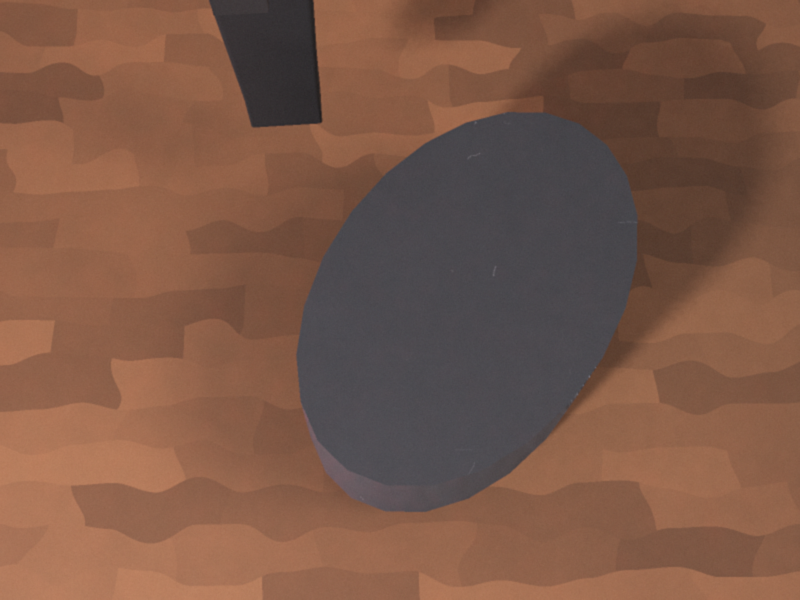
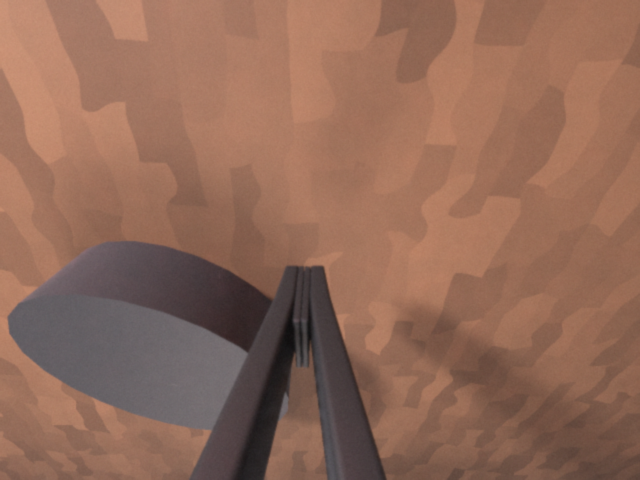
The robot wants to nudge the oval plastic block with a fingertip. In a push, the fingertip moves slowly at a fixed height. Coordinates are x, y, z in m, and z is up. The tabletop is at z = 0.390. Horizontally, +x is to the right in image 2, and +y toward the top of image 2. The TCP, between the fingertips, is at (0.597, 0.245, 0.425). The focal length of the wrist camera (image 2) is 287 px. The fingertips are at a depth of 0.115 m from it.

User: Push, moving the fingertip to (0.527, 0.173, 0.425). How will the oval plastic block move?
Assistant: It slides, and turns clockwise by about 35° (seen from above).

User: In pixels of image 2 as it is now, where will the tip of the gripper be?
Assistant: (178, 391)

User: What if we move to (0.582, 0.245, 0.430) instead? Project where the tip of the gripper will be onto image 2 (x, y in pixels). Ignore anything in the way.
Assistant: (266, 295)

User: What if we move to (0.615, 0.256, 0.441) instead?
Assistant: (356, 294)

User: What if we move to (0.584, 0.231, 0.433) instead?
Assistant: (273, 327)

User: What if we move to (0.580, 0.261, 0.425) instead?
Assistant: (258, 256)
